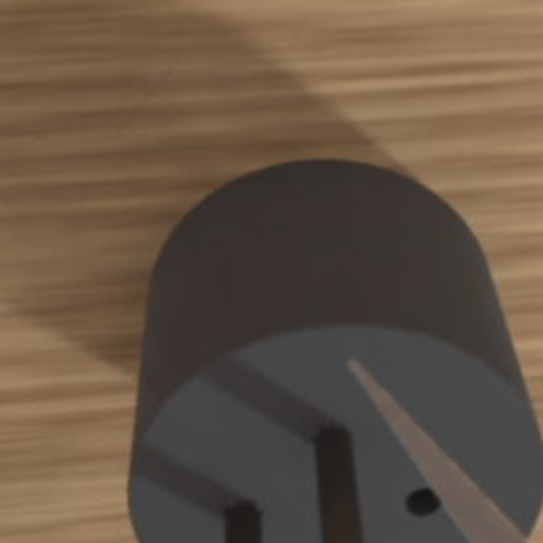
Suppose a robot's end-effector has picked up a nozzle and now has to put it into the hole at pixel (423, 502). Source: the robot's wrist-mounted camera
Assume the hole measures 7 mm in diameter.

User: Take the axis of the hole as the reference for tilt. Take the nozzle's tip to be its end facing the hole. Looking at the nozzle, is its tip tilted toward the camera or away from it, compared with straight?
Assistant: toward
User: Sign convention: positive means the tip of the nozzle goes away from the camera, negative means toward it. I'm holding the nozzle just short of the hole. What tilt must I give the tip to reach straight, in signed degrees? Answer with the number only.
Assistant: 2
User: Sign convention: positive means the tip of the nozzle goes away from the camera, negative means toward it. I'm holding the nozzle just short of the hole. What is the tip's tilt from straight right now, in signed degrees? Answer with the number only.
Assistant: -2
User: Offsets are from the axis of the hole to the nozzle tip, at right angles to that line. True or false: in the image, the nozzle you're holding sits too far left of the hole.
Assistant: True
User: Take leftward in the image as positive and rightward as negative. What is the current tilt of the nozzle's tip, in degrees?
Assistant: 20°
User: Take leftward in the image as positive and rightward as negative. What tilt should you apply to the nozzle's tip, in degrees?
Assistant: -20°
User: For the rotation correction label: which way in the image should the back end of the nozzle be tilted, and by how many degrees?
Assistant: Left, 20°
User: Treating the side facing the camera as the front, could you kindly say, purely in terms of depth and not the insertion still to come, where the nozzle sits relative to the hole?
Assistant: In front of it
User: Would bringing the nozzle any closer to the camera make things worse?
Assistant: Yes
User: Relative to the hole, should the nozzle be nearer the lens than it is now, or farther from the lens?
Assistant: Farther
